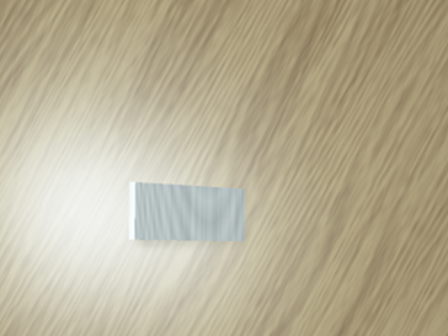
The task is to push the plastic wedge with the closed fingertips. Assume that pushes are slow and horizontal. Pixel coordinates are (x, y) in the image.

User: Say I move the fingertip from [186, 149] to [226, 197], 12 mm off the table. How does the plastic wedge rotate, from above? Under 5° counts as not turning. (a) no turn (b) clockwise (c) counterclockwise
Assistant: b
